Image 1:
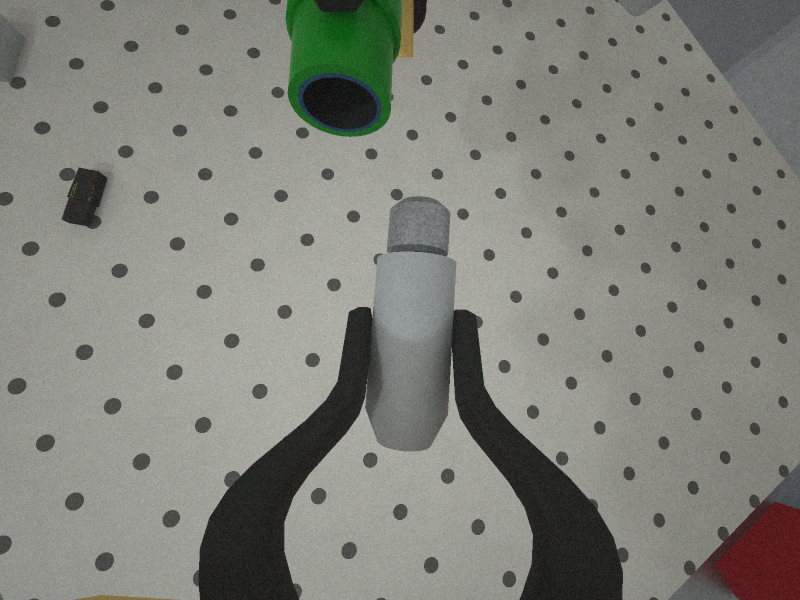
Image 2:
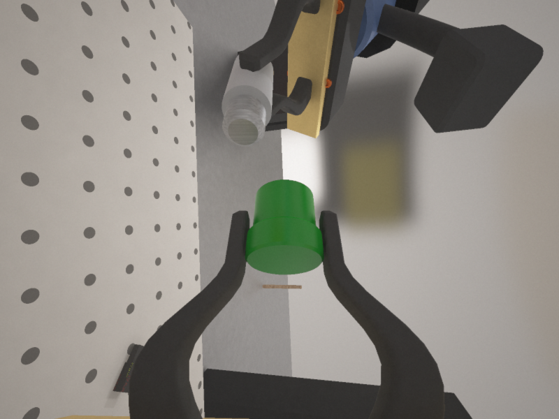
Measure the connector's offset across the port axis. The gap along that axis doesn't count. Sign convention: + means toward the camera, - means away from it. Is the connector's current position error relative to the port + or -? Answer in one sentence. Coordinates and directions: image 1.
The error is -.
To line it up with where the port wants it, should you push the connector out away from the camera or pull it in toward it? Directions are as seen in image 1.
Pull in
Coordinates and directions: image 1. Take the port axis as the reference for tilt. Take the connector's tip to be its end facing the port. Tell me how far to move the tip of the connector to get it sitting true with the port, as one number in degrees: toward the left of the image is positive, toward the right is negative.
2.1°
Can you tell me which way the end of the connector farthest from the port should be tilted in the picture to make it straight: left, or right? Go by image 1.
Right
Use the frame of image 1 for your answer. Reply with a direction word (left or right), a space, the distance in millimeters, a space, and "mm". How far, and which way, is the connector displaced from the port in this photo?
right 18.7 mm
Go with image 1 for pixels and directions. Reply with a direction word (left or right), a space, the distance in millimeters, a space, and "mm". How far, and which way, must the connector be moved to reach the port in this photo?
left 18.7 mm
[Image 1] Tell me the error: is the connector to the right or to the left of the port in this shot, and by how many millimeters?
To the right, 18.7 millimeters
